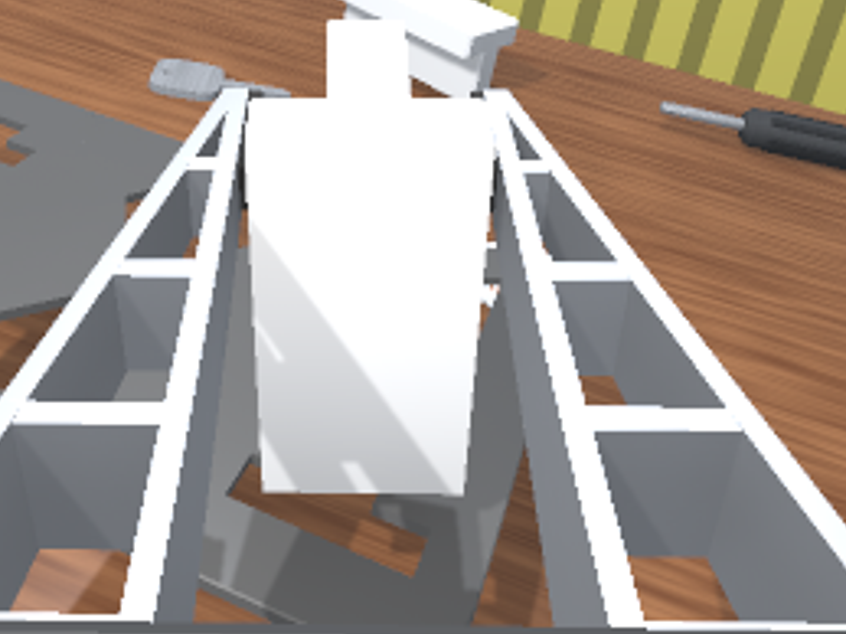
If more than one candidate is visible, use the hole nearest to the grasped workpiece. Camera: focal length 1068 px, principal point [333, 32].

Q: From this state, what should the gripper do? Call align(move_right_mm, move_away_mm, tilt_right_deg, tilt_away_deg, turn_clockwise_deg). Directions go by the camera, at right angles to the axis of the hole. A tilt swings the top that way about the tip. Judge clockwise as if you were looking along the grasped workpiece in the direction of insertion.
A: align(0.0, -5.3, 8, 10, 21)
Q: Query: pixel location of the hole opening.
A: [350, 467]
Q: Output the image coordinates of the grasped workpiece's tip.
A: [362, 416]
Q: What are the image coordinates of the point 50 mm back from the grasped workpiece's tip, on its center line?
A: [365, 210]
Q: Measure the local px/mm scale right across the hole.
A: 5.4
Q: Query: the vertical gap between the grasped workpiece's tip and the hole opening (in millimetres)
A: 7.7 mm
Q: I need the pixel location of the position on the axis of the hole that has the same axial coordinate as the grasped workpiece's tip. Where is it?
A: [357, 436]
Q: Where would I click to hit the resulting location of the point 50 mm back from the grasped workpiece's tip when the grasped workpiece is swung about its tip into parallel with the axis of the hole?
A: [412, 190]
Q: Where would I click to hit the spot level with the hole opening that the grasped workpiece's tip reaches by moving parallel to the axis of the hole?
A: [355, 447]
